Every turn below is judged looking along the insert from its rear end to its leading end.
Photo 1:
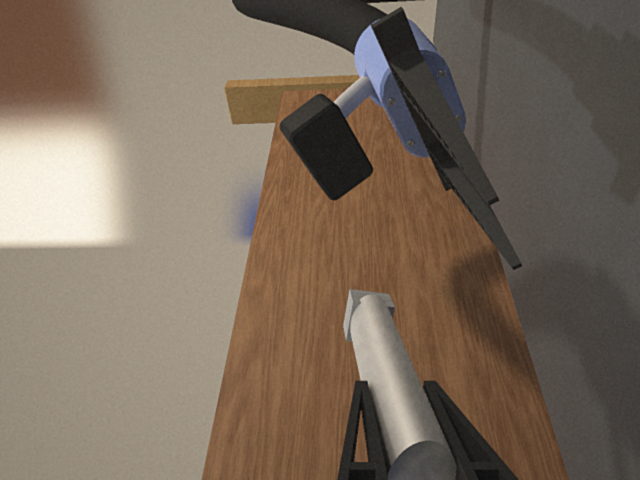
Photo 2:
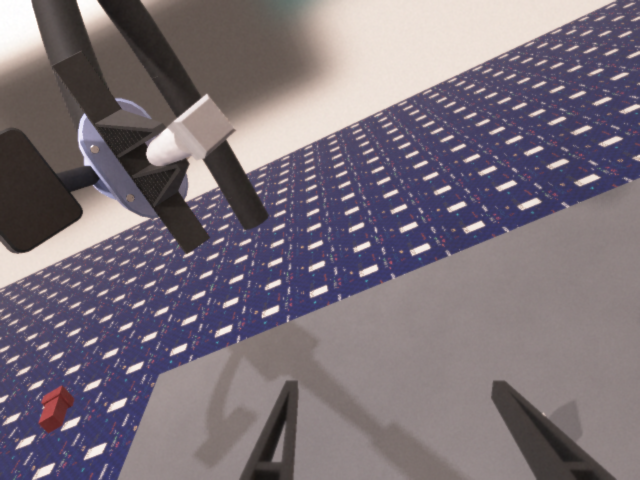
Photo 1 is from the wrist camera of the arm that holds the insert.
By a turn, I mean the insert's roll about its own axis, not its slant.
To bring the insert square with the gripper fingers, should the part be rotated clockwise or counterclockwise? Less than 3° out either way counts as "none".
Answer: counterclockwise
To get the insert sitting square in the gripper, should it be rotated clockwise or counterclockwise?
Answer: counterclockwise
